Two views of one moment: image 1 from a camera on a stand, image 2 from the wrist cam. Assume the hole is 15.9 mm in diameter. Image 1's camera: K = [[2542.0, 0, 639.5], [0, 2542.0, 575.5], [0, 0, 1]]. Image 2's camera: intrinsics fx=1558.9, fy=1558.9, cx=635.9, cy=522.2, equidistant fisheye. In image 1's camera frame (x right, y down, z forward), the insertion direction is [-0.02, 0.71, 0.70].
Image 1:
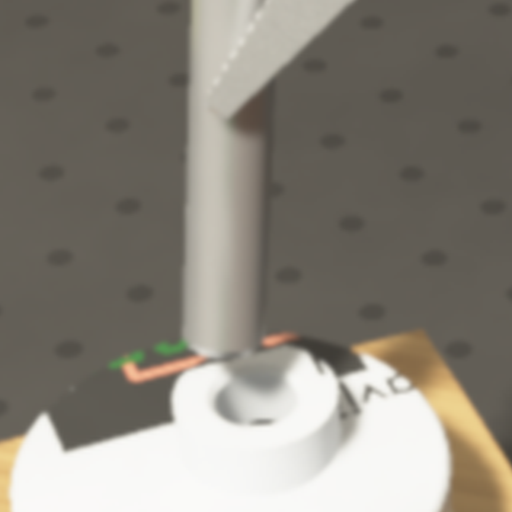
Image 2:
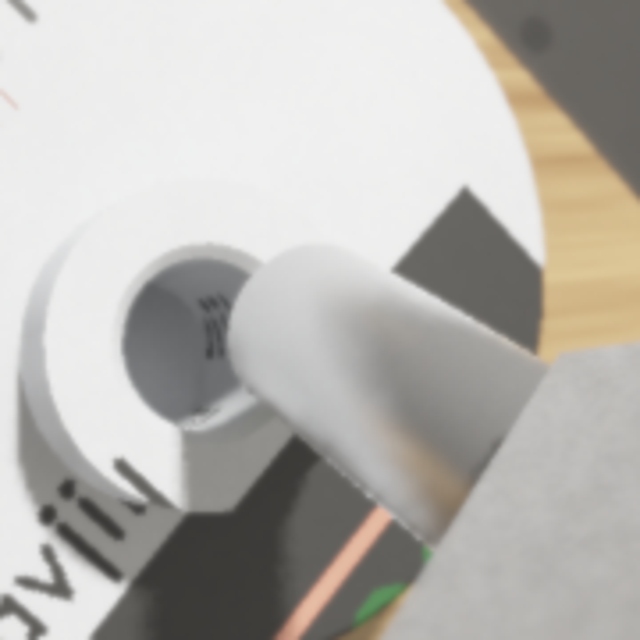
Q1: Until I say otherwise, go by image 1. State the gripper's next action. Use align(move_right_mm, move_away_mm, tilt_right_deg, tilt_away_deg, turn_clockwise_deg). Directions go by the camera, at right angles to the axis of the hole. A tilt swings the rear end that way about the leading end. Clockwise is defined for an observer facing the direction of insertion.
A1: align(4.8, -1.6, -8, -18, 0)
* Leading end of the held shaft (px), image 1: (223, 347)
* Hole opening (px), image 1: (255, 395)
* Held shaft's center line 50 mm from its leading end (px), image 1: (232, 83)
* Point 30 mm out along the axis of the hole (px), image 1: (240, 268)
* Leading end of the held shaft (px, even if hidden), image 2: (301, 322)
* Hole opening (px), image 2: (208, 343)
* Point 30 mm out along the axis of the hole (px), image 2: (334, 322)
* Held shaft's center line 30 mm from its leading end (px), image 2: (469, 441)
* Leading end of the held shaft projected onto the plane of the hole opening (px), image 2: (258, 330)
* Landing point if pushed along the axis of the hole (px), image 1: (229, 392)
